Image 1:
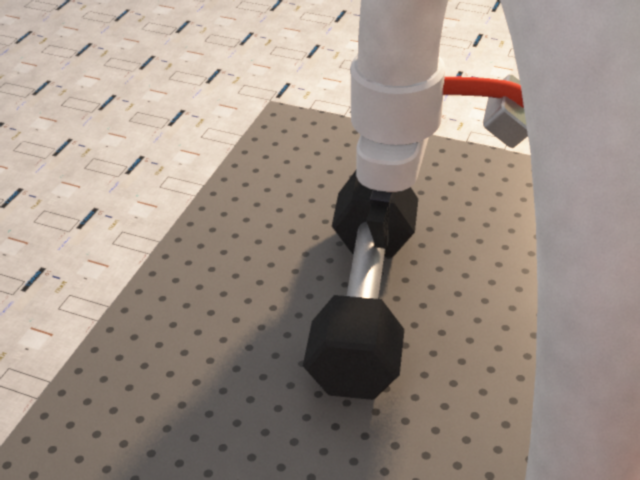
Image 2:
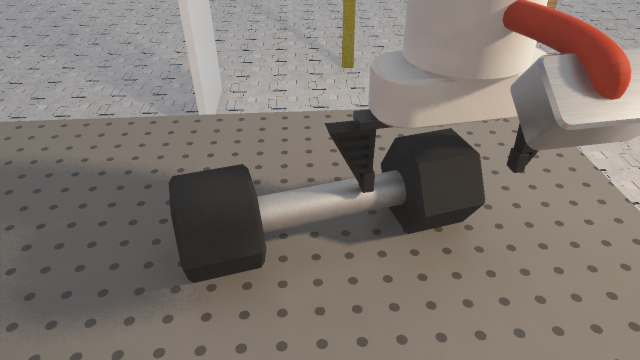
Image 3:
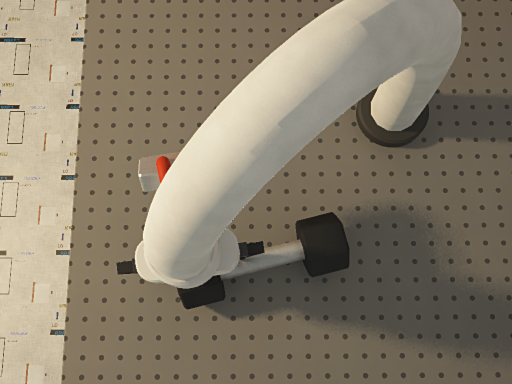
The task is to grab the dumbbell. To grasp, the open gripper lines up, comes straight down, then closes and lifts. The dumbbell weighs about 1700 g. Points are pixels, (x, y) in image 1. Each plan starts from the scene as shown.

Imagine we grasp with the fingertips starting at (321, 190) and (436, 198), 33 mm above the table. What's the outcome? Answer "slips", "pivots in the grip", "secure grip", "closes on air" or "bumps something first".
slips

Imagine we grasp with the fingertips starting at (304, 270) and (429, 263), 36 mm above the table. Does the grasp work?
No.
